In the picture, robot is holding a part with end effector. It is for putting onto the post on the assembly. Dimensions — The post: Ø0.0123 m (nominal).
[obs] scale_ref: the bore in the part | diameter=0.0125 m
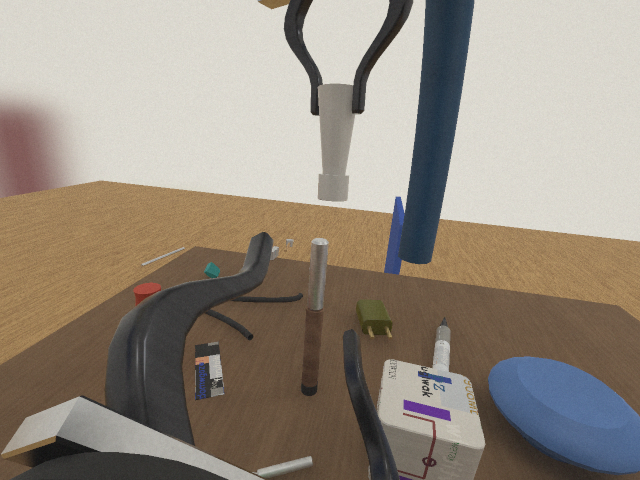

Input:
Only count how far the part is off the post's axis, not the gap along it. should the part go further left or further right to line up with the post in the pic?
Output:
further left

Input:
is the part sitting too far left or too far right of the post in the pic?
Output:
too far right

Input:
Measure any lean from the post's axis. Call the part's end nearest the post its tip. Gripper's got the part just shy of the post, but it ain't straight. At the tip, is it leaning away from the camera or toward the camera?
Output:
Toward

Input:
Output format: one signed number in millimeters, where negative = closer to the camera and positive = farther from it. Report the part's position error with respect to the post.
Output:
12.7

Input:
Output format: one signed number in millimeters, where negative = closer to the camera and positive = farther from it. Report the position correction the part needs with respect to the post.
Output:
-12.7

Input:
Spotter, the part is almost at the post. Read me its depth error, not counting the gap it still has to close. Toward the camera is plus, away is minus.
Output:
-12.7 mm

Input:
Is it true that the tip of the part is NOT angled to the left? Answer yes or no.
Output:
yes

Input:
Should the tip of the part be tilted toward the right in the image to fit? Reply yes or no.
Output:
no

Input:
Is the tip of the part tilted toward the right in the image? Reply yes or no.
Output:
yes
